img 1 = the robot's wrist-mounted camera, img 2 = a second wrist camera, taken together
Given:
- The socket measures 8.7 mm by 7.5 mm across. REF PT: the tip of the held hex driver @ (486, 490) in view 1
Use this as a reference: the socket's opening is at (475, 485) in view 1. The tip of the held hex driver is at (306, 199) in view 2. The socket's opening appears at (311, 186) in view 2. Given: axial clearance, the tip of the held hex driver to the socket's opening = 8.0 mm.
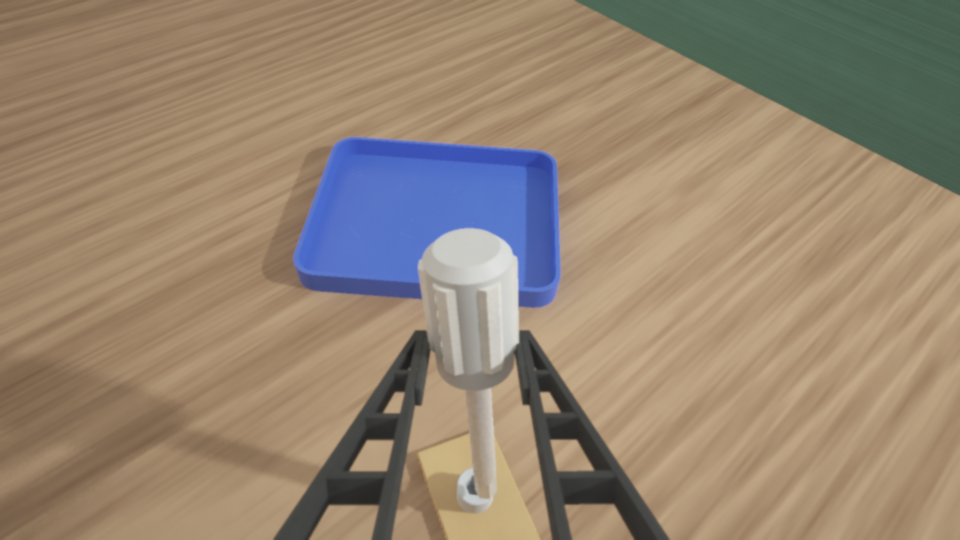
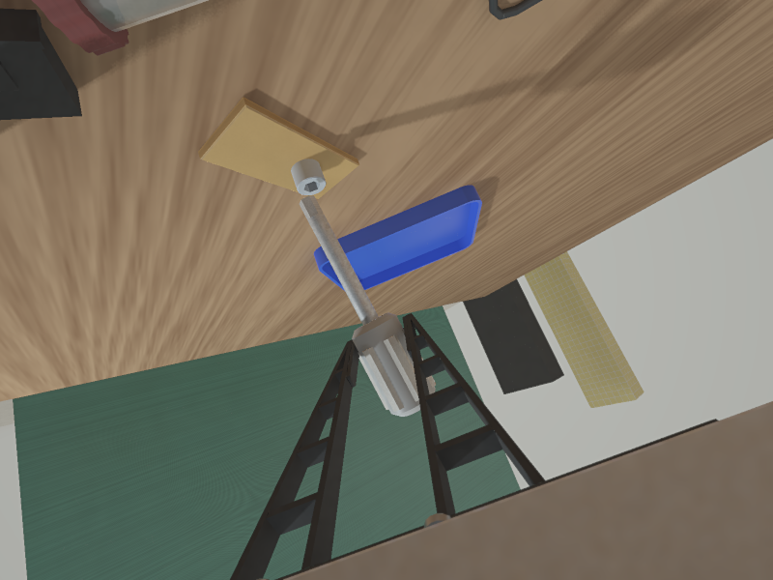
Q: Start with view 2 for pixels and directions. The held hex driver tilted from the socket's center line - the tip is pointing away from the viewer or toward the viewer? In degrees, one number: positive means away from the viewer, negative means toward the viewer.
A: -12

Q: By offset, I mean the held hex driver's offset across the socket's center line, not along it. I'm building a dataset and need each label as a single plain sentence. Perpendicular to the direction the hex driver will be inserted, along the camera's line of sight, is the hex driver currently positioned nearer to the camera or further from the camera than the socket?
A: It is positioned nearer to the camera.

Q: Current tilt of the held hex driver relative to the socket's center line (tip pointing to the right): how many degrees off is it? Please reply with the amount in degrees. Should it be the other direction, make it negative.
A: -8
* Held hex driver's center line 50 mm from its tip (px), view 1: (479, 402)
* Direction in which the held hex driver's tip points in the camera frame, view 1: [0.05, 0.80, 0.60]
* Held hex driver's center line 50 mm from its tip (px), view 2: (354, 290)
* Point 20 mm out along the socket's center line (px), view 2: (324, 221)
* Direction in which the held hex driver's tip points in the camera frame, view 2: [-0.47, -0.88, 0.04]
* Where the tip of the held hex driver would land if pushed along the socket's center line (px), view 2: (301, 185)
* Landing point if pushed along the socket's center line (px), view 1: (485, 497)
